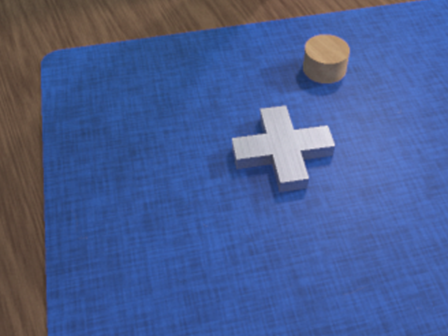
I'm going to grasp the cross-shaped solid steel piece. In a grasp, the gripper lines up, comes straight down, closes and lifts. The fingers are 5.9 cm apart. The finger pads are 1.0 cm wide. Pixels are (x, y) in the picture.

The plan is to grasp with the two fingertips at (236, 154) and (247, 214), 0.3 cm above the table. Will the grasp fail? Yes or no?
Yes
